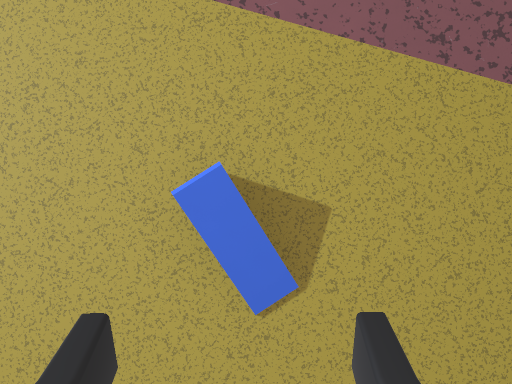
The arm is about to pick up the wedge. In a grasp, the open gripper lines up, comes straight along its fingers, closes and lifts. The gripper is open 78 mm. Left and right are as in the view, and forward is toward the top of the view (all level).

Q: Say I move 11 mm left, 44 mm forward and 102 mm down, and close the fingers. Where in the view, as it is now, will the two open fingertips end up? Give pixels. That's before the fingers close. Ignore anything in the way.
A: (154, 221) and (294, 220)

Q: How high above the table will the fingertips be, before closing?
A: 18 mm

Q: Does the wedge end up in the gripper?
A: Yes.

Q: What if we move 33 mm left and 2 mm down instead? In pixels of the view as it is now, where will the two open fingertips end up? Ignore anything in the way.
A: (17, 341) and (252, 340)

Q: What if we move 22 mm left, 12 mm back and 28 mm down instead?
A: (79, 358) and (281, 357)

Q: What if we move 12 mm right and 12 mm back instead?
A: (148, 381) and (391, 380)

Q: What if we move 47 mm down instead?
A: (149, 319) and (332, 318)

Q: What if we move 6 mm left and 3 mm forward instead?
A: (95, 332) and (335, 331)

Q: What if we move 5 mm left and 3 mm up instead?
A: (94, 345) and (340, 344)

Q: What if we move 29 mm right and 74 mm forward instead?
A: (205, 119) and (434, 117)
